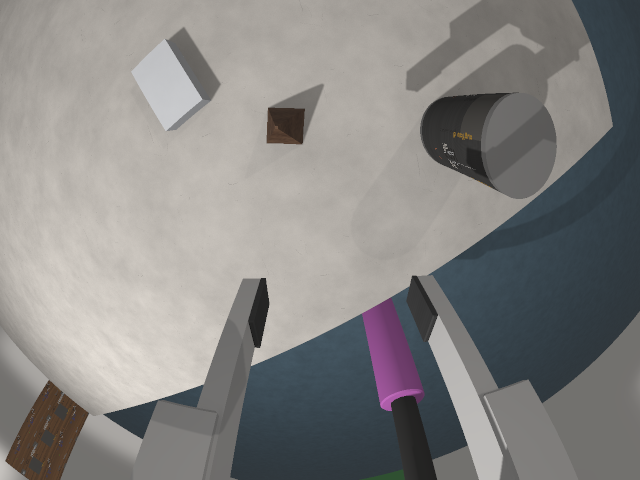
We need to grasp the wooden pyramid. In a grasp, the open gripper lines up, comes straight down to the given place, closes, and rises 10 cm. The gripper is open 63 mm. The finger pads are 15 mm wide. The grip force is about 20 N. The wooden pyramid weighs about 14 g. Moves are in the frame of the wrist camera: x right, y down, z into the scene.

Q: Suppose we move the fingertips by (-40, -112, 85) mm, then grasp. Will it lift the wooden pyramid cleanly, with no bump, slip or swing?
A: Yes.

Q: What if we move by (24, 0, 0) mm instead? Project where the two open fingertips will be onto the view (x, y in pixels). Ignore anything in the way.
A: (321, 291) and (453, 285)

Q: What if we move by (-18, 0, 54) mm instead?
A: (257, 274) and (354, 273)

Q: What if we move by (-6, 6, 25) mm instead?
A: (266, 292) and (382, 291)

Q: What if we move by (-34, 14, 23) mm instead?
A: (217, 305) and (331, 307)

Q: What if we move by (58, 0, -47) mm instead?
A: (446, 320) and (572, 296)

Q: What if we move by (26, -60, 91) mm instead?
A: (323, 192) and (400, 194)

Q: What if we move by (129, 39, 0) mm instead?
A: (507, 347) and (566, 328)

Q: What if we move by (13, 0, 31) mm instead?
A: (301, 280) and (411, 277)
